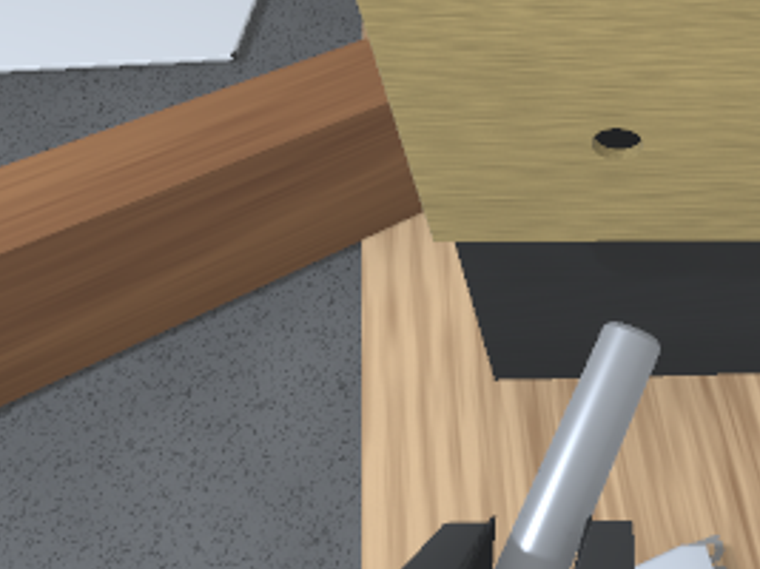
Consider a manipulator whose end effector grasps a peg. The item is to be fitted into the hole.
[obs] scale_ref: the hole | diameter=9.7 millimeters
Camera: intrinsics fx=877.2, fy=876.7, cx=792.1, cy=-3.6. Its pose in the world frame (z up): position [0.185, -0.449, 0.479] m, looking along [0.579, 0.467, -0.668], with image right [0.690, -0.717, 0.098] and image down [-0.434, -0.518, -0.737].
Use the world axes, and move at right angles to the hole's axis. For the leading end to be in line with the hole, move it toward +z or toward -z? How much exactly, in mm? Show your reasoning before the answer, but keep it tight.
Move to the right ≈ -5.3 mm, along [0.74, -0.67, -0.07]
Move away from the viewer ≈ 12.0 mm, along [-0.06, 0.05, -1.00]
z: -5.3 × -0.07 + 12.0 × -1.0 = -11.6 mm
=> 11.6 mm -z
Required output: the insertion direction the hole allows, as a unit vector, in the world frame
[0.67, 0.74, 0.00]
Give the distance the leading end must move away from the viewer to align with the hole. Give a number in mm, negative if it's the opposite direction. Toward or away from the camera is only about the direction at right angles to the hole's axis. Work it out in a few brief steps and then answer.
Leading end at (634, 332), hole at (617, 144)
Gap along the axis ≈ 43.3 mm
Pushed straight in, it lands at (649, 104)
Its miss has a component of 41.3 px toward the viewer
Scale that way ≈ 3.44 px/mm
Offset = 41.3 / 3.44 = 12.0 mm
=> 12.0
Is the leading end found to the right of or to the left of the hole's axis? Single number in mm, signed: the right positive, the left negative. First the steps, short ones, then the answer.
Leading end at (634, 332), hole at (617, 144)
Gap along the axis ≈ 43.3 mm
Pushed straight in, it lands at (649, 104)
Its miss has a component of 28.7 px to the right
Scale that way ≈ 5.46 px/mm
Offset = 28.7 / 5.46 = 5.3 mm
=> 5.3
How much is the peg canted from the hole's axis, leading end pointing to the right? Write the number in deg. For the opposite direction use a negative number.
21
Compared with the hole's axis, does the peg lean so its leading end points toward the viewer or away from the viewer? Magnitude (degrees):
18° toward
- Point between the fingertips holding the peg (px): (540, 547)
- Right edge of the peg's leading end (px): (657, 342)
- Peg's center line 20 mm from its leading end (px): (570, 479)
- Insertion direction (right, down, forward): [-0.07, -0.68, 0.73]
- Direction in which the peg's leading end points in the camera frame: [0.33, -0.78, 0.53]
